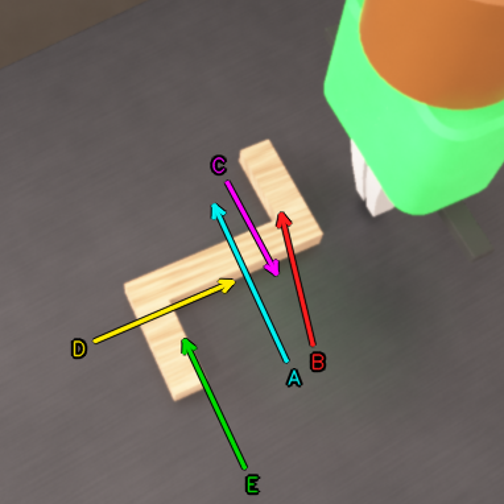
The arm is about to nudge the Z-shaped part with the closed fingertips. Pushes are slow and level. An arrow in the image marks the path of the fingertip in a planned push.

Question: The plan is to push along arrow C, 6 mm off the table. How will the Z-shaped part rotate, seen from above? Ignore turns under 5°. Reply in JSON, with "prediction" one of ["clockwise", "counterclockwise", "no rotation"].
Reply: {"prediction": "clockwise"}

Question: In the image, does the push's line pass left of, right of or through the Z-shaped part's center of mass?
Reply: Right of it

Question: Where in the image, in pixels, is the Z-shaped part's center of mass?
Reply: [224, 263]

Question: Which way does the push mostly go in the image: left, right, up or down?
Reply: down

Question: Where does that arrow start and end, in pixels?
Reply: From [227, 182] to [276, 273]
